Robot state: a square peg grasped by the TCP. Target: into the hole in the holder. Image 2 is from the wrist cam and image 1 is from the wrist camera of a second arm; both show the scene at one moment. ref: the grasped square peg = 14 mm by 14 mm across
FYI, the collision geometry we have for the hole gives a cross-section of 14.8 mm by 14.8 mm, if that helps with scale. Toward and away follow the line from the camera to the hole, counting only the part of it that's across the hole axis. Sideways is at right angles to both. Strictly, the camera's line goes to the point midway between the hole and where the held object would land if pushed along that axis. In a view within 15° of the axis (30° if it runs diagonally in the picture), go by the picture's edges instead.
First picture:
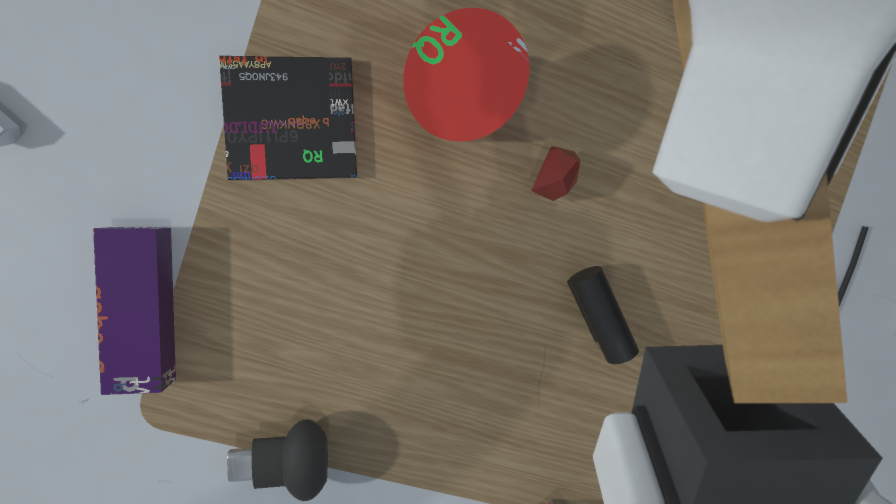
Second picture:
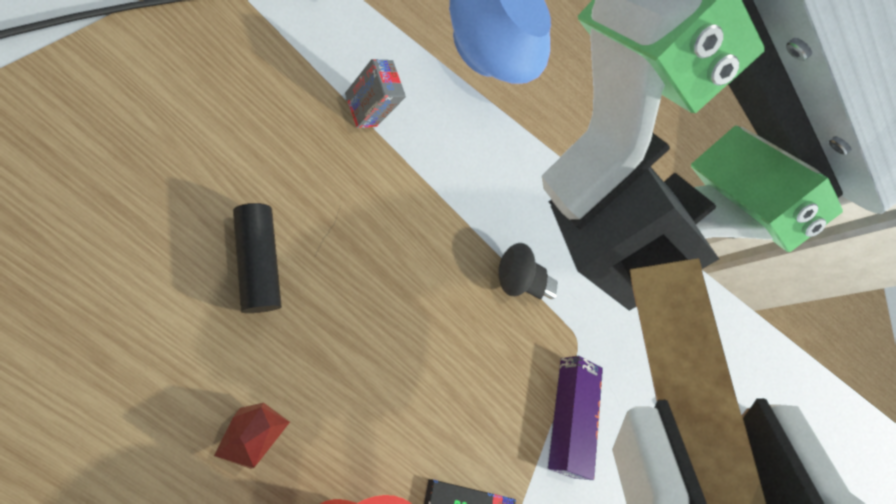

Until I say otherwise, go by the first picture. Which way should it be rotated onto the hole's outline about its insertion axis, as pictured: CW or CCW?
CCW
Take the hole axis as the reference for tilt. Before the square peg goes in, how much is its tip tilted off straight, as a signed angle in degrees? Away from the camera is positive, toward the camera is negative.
-5°
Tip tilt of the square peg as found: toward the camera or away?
As found, the tip is tilted 5° toward the camera.
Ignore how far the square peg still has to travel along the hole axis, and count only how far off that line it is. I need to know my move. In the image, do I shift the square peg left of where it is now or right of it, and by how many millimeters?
Left of it, 3.1 mm
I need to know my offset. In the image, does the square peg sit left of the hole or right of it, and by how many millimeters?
Right of it, 3.1 mm
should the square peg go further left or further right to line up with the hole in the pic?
further left
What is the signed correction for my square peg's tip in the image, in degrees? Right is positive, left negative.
-21°
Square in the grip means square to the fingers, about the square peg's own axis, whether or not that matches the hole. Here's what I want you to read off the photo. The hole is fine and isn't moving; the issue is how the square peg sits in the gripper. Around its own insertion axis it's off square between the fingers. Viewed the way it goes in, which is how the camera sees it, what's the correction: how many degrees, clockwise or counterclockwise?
20 degrees clockwise
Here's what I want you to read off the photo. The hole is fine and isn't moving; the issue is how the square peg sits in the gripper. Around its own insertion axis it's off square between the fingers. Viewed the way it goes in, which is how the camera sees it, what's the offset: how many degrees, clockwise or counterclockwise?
20 degrees counterclockwise
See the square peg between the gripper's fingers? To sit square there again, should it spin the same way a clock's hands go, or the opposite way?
It should spin the same way as a clock's hands, by 20°.
